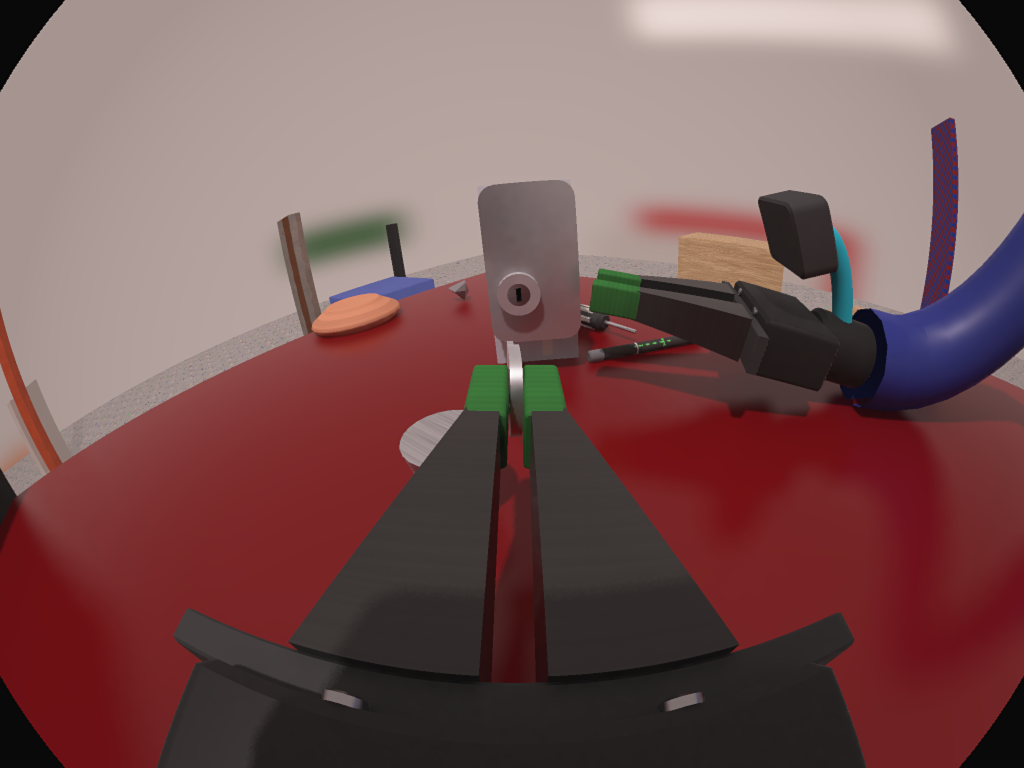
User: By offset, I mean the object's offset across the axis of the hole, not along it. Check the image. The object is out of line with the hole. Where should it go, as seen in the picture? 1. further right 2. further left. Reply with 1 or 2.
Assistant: 1

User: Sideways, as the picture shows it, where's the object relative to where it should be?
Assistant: Too far left

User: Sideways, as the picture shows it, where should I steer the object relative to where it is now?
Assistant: Further right

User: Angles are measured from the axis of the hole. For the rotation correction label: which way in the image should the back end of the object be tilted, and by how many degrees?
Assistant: Left, 3°

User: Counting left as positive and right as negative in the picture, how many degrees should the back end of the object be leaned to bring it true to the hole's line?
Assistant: 3°

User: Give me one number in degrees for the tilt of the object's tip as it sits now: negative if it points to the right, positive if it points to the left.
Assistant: +3°
